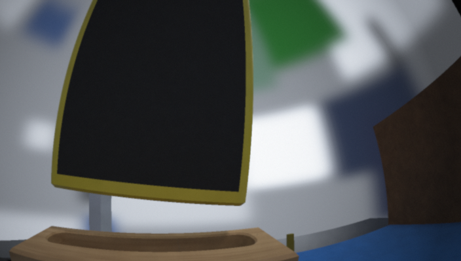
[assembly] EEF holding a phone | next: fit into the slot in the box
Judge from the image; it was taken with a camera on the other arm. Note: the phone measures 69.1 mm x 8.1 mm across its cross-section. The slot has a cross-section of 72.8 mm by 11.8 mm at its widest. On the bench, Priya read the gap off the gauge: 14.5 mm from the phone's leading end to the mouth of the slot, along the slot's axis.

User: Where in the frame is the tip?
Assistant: (143,197)

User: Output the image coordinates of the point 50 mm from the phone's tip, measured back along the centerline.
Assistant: (159,55)

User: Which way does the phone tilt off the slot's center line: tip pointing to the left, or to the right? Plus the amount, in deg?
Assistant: Left, 5°

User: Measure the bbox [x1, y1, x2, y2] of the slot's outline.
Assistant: [47, 231, 255, 251]

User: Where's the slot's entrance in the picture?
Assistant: (146,243)

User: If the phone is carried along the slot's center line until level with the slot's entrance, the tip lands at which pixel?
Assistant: (145,238)

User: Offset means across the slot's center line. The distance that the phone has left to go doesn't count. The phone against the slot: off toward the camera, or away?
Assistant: away

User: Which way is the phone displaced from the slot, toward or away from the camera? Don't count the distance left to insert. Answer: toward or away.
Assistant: away

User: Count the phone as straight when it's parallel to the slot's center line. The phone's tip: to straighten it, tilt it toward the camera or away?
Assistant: Toward, by 2°.
